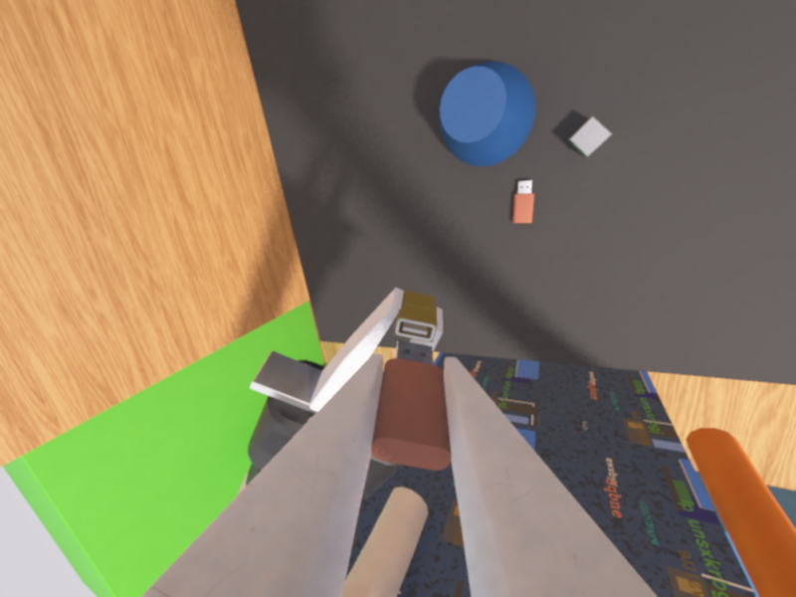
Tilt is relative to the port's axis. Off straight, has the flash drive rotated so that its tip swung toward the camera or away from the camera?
Toward the camera

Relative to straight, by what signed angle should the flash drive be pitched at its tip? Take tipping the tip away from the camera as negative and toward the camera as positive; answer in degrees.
-4.3°

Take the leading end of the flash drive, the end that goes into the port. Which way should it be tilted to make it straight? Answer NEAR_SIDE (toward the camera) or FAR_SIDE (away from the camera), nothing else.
FAR_SIDE

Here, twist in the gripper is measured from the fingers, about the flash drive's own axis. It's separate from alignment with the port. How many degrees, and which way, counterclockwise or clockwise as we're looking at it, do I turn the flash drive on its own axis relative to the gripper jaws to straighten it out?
10.3 degrees counterclockwise

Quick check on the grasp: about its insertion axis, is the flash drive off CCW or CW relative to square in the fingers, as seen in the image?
CW

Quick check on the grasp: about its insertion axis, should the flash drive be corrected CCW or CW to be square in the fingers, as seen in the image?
CCW
